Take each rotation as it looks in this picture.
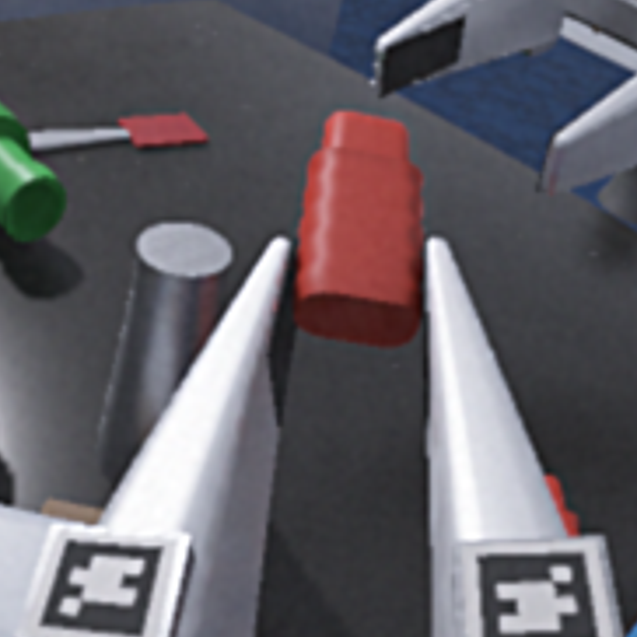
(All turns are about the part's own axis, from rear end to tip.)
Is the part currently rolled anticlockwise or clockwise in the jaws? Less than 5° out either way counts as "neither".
clockwise

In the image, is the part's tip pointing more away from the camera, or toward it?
away
